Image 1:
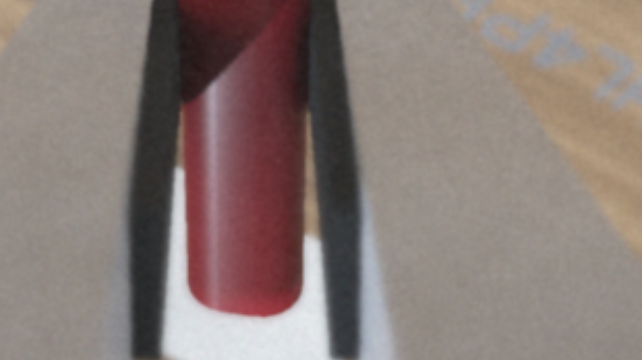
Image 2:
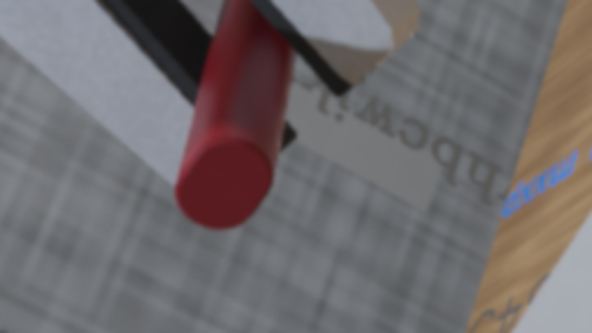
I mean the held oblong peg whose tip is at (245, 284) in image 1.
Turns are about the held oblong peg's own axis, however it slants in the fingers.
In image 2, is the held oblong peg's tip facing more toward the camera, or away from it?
toward
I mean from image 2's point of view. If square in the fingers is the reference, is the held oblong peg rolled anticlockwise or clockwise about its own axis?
anticlockwise
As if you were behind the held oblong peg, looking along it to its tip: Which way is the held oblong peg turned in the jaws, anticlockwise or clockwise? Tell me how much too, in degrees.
12° clockwise
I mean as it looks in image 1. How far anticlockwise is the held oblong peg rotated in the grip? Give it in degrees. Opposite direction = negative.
-12
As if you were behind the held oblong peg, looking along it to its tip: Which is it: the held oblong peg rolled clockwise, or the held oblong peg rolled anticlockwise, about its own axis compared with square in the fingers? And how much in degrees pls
12° clockwise
